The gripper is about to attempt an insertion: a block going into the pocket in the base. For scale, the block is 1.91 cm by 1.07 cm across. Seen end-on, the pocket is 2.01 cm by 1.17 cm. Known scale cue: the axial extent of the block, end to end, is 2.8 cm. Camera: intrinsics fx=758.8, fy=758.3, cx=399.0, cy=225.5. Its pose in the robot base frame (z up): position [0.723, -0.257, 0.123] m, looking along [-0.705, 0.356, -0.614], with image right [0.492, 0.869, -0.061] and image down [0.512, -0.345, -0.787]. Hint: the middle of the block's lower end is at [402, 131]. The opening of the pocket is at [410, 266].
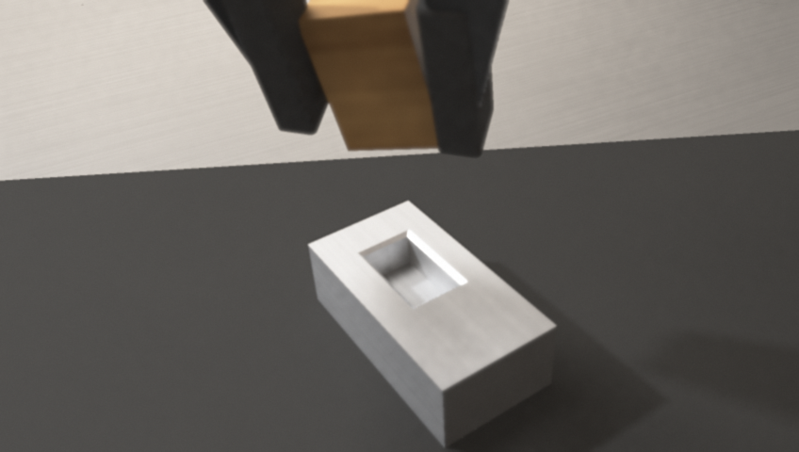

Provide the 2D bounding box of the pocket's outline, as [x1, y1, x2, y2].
[363, 233, 460, 304]
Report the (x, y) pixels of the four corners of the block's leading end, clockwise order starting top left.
[365, 116], [457, 112], [444, 148], [348, 151]
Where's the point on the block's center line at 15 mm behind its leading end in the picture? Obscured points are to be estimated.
[380, 64]
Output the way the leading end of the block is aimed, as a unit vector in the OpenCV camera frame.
[0.26, 0.70, 0.66]
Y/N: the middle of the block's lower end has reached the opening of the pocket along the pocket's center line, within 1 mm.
No
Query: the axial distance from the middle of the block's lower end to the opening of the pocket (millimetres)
32.7
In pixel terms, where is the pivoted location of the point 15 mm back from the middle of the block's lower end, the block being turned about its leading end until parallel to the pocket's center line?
[397, 58]
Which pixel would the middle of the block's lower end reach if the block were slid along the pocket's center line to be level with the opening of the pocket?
[411, 263]
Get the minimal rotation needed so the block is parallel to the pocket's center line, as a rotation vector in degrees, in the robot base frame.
[-13, 1, 0]
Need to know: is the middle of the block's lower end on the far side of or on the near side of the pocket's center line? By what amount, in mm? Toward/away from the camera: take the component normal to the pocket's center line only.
1.2 mm to the far side
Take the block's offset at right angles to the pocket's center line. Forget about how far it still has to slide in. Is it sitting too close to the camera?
No
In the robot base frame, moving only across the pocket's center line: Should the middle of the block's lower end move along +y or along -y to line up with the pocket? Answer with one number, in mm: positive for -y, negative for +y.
0.7
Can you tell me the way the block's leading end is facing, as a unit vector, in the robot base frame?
[0.02, 0.22, -0.98]
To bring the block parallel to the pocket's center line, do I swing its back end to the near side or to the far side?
Far side
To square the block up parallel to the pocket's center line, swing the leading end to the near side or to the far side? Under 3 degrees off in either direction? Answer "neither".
Near side
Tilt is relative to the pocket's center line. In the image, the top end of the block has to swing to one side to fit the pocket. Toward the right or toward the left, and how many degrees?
Toward the right, 11.7°
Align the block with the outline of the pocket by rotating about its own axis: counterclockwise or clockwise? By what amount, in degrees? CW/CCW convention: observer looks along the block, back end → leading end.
39.6 degrees clockwise
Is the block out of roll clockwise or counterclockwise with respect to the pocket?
Counterclockwise
